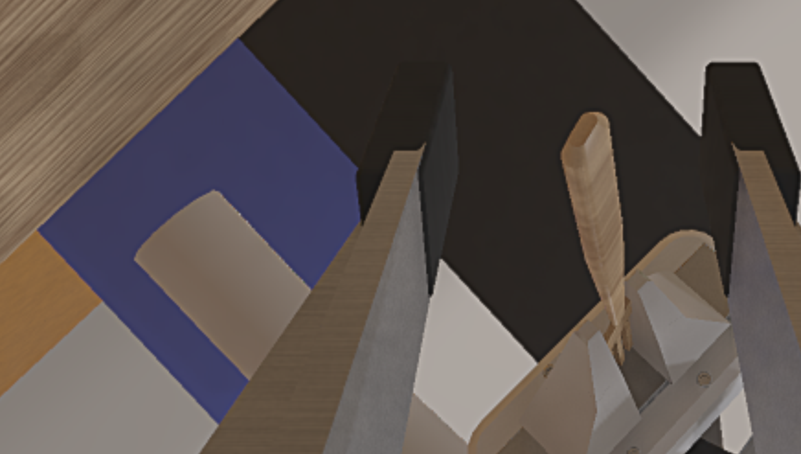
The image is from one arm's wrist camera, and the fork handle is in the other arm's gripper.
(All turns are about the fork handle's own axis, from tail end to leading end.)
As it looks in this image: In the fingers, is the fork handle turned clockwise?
No

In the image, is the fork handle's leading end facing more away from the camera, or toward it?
Toward

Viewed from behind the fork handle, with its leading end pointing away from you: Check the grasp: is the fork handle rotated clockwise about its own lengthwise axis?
Yes

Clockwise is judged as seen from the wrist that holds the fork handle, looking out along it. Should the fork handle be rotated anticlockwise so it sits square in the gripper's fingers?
Yes

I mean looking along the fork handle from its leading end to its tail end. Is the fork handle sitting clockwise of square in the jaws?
No
